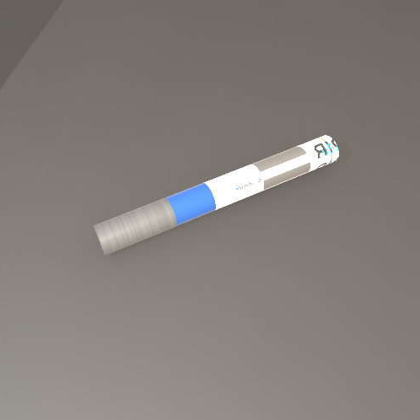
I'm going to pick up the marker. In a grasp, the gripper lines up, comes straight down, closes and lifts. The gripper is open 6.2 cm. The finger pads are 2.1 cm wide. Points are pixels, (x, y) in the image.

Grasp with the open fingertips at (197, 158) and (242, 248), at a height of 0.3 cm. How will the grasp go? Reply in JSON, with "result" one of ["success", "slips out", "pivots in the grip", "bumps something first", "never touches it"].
{"result": "success"}
